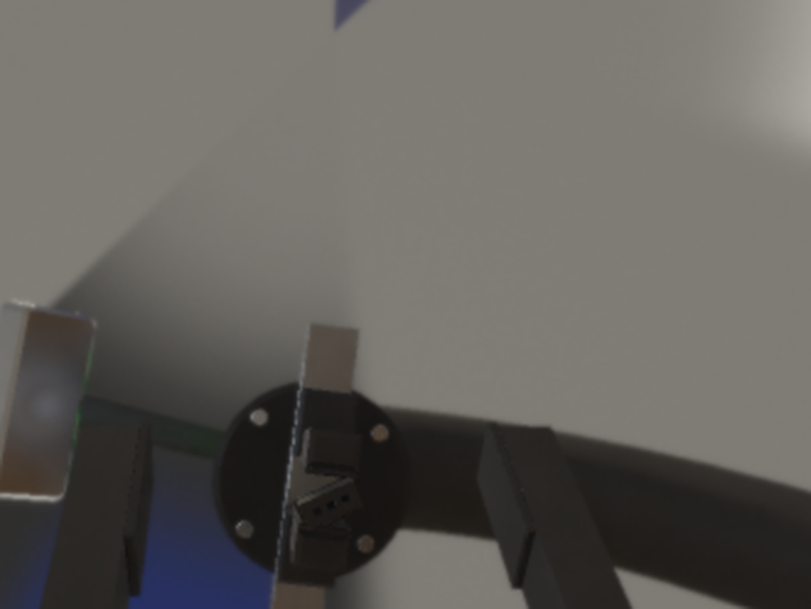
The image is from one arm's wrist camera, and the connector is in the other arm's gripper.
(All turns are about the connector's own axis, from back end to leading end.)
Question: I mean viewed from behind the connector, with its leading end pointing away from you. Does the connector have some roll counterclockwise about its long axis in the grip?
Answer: no
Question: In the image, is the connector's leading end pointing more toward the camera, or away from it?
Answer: toward
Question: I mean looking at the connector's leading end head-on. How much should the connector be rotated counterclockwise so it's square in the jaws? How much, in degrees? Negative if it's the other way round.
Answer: -32
